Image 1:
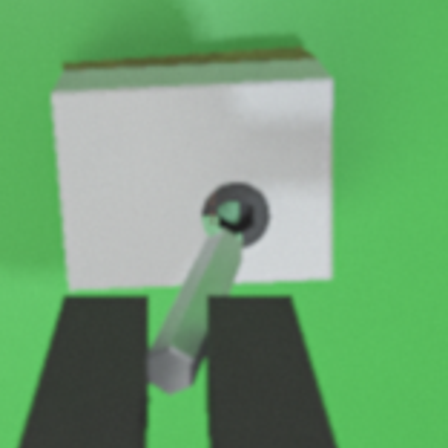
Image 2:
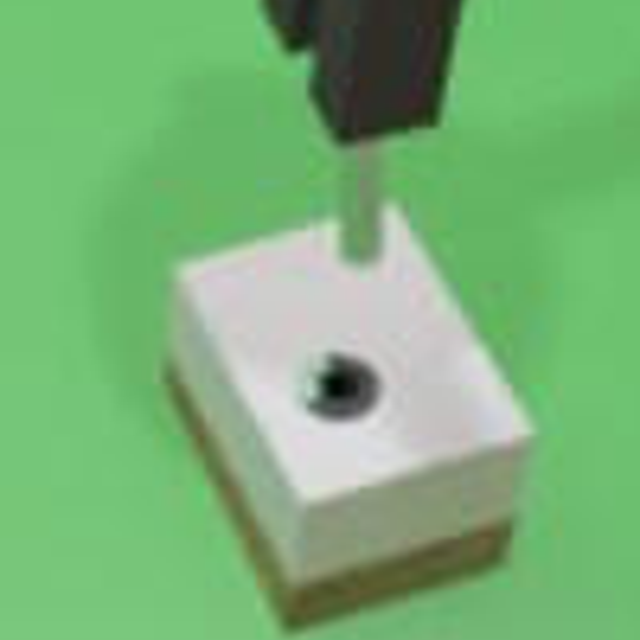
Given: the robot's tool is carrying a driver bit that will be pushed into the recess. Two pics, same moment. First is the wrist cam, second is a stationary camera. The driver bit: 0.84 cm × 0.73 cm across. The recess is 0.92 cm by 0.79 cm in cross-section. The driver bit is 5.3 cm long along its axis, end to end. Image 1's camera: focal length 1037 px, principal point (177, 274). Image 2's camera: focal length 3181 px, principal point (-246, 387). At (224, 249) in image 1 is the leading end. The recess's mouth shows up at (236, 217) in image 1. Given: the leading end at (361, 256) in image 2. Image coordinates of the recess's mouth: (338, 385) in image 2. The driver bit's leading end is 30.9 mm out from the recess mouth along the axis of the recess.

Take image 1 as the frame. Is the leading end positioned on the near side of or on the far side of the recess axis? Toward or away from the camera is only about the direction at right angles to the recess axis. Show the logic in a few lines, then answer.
Image 1: leading end at (224, 249), recess at (236, 217)
Image 2: leading end at (361, 256), recess at (338, 385)
Let g be the gap along the axis, d the offset away from image 1's camera, and s the offset to the right in image 1
s ≈ -3.4 mm
In image 1 it looks 5.7 mm out along the axis: 0.31 g + 0.95 d + 0.02 s = 5.7
In image 2 it looks 23.4 mm out along the axis: 0.63 g - 0.46 d - 0.62 s = 23.4
Solving: g = 30.9 mm, d = -4.0 mm
=> near side

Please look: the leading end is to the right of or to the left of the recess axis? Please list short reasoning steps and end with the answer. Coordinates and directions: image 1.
Leading end at (224, 249), recess at (236, 217)
Gap along the axis ≈ 30.9 mm
Pushed straight in, it lands at (218, 202)
Its miss has a component of 15.2 px left
Scale that way ≈ 4.48 px/mm
Offset = 15.2 / 4.48 = 3.4 mm
=> left
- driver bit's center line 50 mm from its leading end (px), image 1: (173, 362)
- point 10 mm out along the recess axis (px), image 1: (238, 231)
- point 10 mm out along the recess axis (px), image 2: (342, 351)
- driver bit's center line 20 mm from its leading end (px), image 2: (360, 167)
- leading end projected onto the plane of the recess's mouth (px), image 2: (347, 365)

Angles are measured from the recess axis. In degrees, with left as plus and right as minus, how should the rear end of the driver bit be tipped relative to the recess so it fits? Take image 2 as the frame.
-6°

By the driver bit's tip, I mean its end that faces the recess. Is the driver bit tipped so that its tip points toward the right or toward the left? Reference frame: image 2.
Its tip points toward the right.
